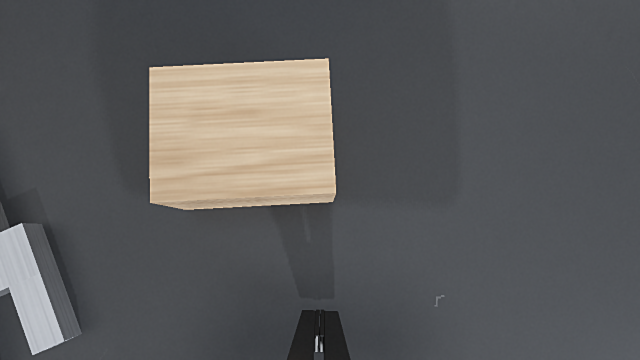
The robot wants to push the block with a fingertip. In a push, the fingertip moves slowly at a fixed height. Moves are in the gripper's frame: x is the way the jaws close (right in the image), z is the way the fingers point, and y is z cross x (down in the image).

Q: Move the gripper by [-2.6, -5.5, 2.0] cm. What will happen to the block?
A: It slides along with almost no turn.

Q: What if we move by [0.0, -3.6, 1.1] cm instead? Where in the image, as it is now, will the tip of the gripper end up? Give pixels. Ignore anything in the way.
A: [323, 224]
